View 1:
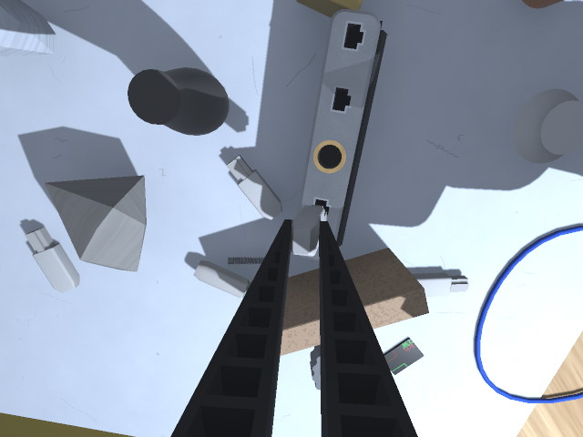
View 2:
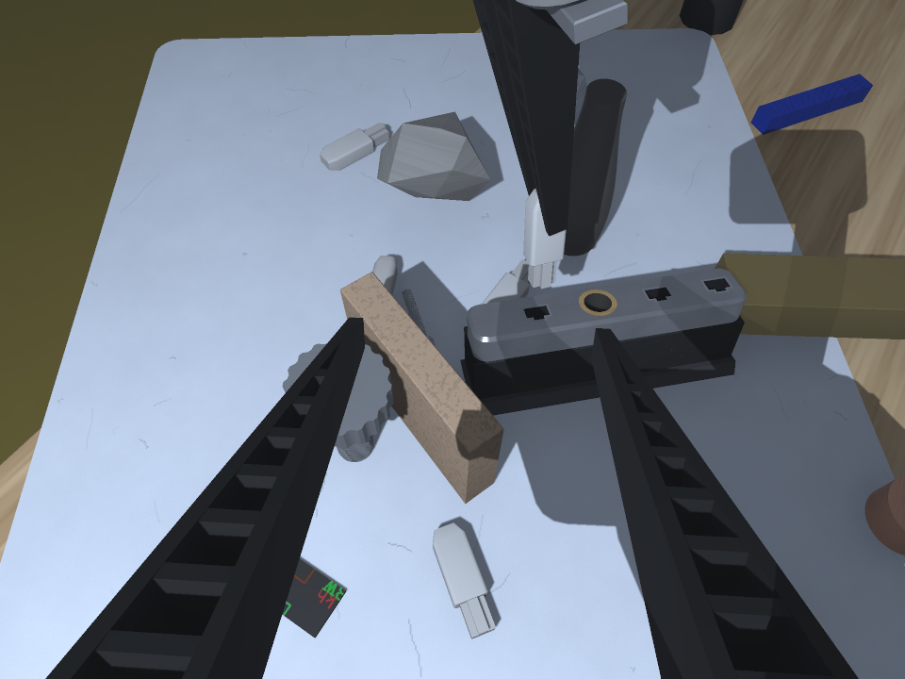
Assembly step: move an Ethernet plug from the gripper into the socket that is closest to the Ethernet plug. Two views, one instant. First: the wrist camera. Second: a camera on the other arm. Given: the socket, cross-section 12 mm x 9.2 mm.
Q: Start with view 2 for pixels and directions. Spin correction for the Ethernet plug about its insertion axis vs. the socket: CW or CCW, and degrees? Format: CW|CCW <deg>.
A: CW 7
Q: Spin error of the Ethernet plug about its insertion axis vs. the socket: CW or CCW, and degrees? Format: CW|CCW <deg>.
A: CCW 7
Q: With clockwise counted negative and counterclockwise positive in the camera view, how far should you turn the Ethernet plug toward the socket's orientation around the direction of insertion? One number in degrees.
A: -7°
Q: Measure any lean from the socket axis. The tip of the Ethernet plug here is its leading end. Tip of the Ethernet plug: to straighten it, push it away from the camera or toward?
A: Away
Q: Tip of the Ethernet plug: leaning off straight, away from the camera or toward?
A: Toward
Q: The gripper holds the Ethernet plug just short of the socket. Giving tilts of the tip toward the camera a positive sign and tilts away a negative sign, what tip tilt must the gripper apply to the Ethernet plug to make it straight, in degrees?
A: -2°
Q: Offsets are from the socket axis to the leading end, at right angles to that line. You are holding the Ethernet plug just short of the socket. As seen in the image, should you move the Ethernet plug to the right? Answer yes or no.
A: No
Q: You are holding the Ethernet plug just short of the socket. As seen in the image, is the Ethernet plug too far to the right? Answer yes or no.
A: Yes
